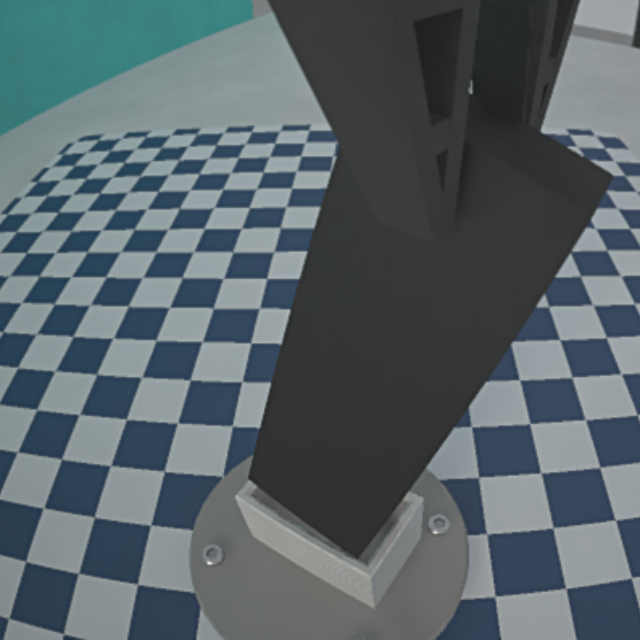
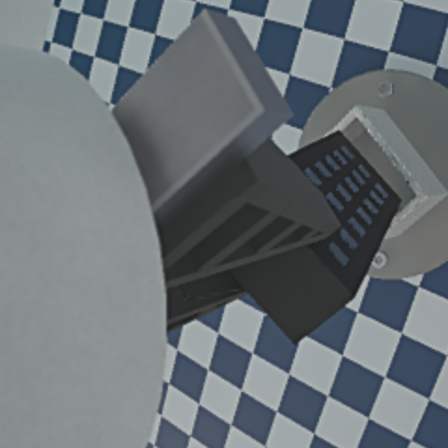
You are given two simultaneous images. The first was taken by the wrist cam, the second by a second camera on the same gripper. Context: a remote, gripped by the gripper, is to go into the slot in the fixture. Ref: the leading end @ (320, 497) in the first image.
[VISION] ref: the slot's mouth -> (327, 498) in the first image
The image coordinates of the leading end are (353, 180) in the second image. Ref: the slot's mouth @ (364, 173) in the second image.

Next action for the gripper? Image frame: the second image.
Tilt the remote's back end 9 degrees up in the image and 16 degrees farther from the camera, pivoting on its leading end. Shift the remote 2 mm up in the image and 2 mm closer to the camera. Then guide it straight in.

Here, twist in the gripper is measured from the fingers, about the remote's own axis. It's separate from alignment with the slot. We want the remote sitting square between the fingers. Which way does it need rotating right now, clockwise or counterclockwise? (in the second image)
It needs rotating clockwise, by 4°.
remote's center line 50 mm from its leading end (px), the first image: (380, 371)
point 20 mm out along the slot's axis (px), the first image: (319, 455)
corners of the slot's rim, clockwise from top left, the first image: (295, 441), (408, 500), (366, 563), (249, 493)
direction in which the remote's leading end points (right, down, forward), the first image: [-0.35, 0.75, 0.56]
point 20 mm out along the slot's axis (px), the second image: (338, 175)
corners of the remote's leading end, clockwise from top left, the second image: (304, 161), (339, 129), (402, 199), (366, 230)
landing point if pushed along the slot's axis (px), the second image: (360, 179)
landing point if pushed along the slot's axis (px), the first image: (322, 508)

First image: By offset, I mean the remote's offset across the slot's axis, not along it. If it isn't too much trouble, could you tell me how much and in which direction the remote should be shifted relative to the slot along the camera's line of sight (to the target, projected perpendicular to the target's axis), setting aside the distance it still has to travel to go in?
2 mm away from the camera
